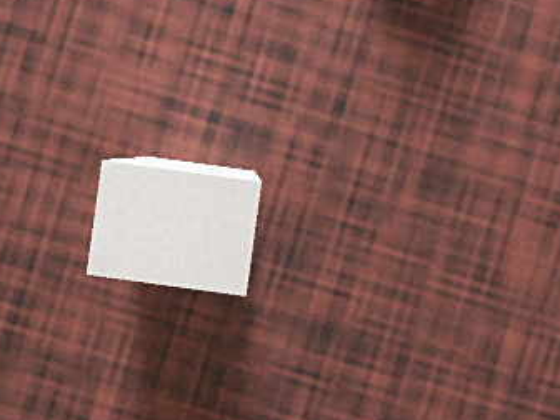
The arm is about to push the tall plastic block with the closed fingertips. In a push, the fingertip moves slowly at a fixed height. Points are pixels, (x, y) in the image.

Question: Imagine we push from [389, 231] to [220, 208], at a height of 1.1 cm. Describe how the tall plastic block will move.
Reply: It slides along with almost no turn.
